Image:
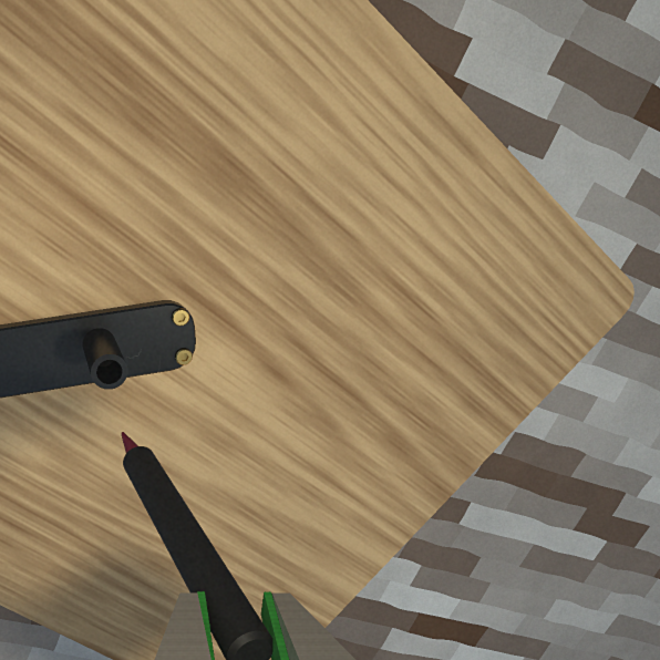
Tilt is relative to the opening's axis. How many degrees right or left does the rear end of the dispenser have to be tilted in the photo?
6° left.
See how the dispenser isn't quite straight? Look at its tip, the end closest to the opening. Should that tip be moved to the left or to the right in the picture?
Right
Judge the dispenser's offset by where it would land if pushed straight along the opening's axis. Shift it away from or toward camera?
Toward
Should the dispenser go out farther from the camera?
No
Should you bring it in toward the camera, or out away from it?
In toward the camera
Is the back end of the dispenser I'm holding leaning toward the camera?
No.
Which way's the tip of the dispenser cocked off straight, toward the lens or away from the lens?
Toward
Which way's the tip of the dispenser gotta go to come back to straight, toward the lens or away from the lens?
Away
